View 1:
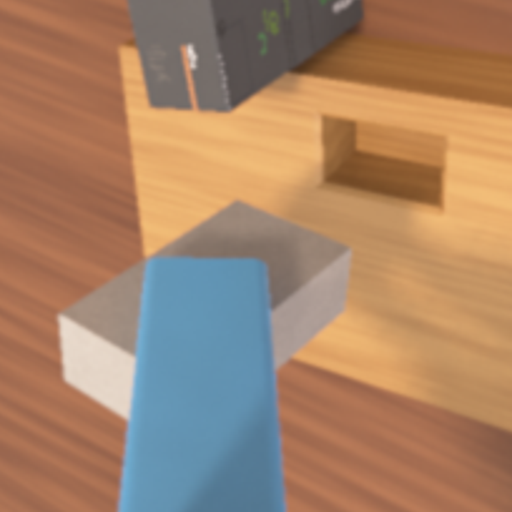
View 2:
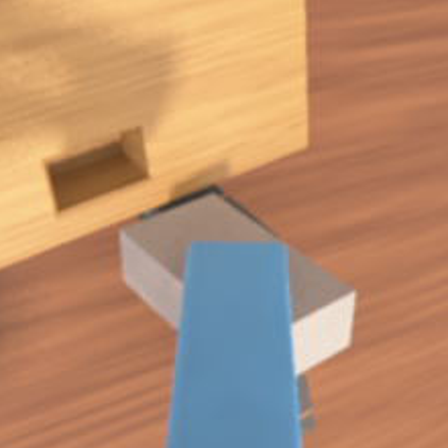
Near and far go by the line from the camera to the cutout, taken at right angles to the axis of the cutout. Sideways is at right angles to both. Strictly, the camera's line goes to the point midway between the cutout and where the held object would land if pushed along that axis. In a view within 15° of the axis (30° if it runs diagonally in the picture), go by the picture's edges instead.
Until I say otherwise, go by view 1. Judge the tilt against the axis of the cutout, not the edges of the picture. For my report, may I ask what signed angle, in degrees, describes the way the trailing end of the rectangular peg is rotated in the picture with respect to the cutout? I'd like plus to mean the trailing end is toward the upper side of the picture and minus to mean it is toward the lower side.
+5.5°
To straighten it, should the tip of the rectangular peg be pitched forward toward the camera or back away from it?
The tip should be pitched back away from the camera.
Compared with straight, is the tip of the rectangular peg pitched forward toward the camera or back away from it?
The tip is pitched forward toward the camera.
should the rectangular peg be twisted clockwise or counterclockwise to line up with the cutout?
counterclockwise
